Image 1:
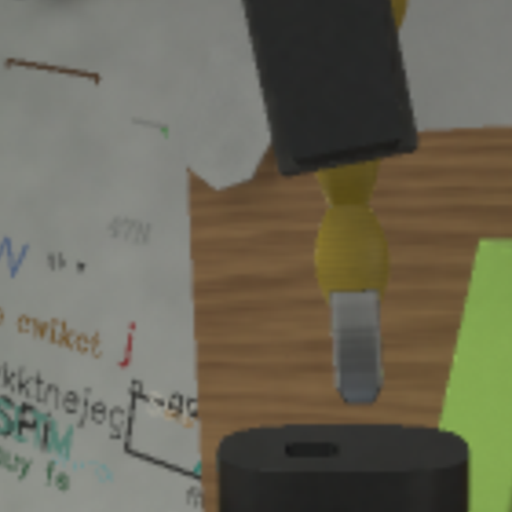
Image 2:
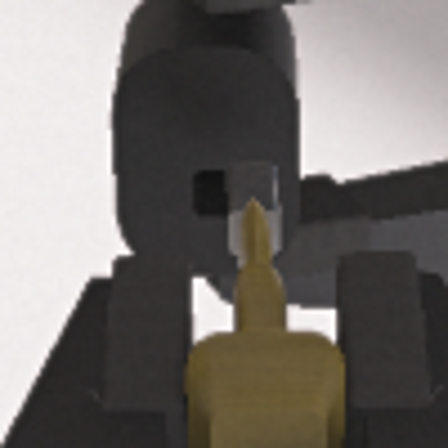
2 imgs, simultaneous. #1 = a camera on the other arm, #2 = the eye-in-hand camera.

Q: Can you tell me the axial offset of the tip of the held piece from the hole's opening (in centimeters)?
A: 0.6 cm

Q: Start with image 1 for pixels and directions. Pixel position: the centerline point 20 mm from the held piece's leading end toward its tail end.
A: (348, 193)

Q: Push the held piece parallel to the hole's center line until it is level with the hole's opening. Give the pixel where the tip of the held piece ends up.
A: (360, 458)

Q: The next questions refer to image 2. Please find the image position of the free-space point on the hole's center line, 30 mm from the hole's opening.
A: (213, 347)

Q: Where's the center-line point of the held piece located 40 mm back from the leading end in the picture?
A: (266, 422)

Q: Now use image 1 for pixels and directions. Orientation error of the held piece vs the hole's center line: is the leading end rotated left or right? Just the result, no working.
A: Right

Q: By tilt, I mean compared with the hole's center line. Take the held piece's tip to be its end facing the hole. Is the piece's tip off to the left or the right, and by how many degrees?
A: The right, 3°

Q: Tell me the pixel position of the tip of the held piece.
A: (360, 400)

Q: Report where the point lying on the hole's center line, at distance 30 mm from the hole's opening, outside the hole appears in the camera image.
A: (309, 146)

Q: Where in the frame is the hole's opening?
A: (311, 449)

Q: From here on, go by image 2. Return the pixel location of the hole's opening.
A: (219, 194)

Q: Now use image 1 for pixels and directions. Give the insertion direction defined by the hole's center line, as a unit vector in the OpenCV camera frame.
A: [0.00, 0.94, 0.34]

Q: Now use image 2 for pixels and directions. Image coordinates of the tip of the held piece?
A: (251, 174)

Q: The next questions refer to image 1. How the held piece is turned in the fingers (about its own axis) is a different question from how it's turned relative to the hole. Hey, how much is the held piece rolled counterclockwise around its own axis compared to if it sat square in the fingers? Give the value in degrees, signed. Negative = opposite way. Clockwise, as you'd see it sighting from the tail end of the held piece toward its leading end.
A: 0

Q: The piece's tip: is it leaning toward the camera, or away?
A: away

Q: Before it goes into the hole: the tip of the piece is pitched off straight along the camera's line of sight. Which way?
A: Away from the lens

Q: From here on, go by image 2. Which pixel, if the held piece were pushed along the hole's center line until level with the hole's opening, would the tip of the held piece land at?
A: (251, 149)

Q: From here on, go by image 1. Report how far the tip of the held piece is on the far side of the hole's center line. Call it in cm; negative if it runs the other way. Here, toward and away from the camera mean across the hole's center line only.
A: -0.3

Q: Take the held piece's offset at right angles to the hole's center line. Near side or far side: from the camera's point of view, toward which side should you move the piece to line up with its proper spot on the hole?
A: Far side

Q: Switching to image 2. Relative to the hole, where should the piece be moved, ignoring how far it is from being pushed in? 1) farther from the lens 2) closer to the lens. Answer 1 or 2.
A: 1

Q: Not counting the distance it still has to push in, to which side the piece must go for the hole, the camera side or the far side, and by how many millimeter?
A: To the far side, 5 mm.
